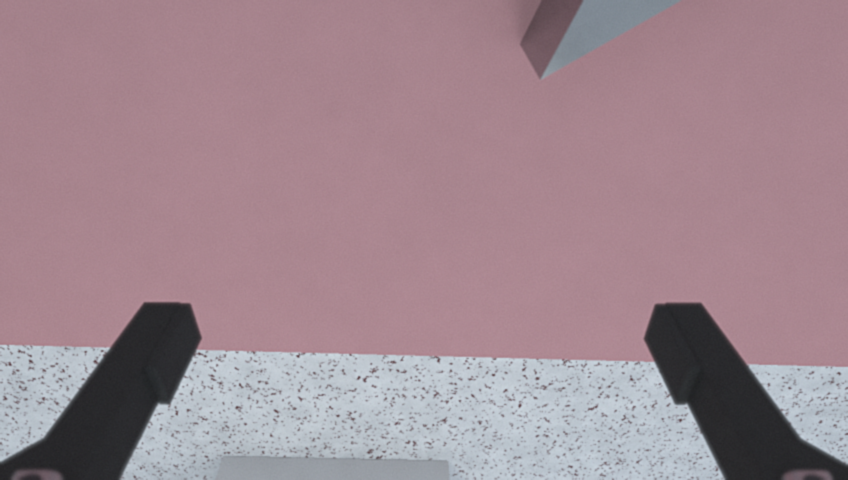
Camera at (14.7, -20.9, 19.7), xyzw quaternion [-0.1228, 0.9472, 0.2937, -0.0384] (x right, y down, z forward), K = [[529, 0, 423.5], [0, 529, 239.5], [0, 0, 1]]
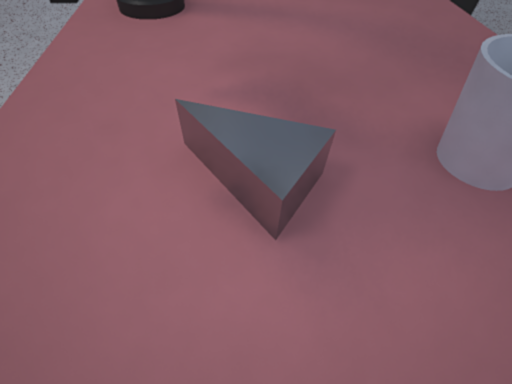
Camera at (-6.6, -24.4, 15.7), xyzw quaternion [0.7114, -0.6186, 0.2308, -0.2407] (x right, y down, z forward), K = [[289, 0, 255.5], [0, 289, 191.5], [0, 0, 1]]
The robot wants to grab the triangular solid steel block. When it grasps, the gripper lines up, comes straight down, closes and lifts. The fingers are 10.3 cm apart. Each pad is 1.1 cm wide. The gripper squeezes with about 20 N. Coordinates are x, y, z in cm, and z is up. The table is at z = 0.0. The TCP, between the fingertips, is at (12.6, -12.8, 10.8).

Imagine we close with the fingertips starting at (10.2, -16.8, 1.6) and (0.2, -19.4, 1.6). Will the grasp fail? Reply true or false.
true
